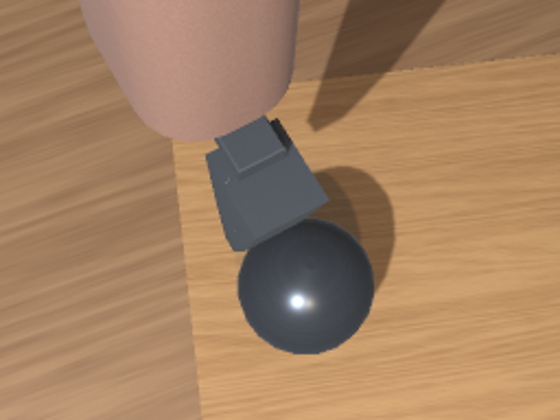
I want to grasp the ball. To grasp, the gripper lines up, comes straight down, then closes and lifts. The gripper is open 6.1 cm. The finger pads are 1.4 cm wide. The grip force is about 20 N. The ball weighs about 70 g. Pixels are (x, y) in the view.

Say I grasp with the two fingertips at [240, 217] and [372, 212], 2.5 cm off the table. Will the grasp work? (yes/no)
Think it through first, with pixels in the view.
Way in: clear.
The fingers overlap it by 1.2 cm from their tips.
They only catch its edge, so the first finger pushes it aside.
Answer: no
